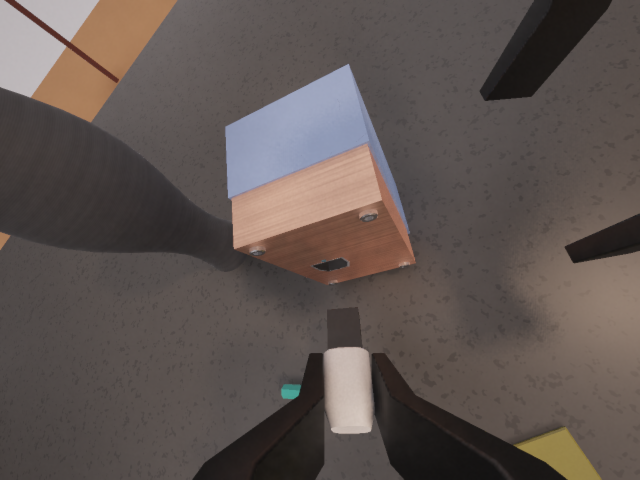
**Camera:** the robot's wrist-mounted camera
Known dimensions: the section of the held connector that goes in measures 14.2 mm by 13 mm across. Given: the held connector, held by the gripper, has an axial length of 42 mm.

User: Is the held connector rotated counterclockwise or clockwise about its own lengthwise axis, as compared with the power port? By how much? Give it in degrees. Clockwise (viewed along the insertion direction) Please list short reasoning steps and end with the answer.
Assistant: Across its tip, its midline runs from (329, 317) to (359, 314)
Matched to the power port, that would run from (330, 318) to (358, 312)
So it's rolled about 16° clockwise
=> clockwise, 16°
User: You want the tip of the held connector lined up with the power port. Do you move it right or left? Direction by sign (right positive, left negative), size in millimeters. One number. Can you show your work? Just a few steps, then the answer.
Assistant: Tip at (344, 315), power port at (332, 265)
Gap along the axis ≈ 22.4 mm
Pushed straight in, it lands at (335, 266)
Its miss has a component of 2.5 px right
Scale that way ≈ 2.19 px/mm
Offset = 2.5 / 2.19 = 1.1 mm
=> -1.1
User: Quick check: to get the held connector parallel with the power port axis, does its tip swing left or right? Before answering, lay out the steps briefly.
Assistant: Tip at (344, 315)
30 mm back along its center line: (348, 391)
If it were straight, that would be at (357, 392)
The difference has a component of 8.5 px left
At about 2.63 px/mm, that's 8.5 / 2.63 = 3.2 mm
Its tail end leans asin(3.2 / 30) = 6° that way, so its tip points right
=> left
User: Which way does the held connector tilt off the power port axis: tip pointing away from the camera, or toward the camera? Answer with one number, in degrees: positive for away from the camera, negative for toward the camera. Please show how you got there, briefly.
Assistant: If it were straight, the held connector would be seen about 84° from end-on
It's seen about 63° from end-on
Its tail end leans 84 - 63 = 21° toward the camera, so its tip points away from the camera
=> 21
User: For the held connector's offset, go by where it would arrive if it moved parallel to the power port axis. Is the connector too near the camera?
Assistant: No
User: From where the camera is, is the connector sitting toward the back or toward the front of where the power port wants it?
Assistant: back
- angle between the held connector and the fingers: 48°
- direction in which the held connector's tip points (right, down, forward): [0.00, -0.75, 0.66]
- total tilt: 21°
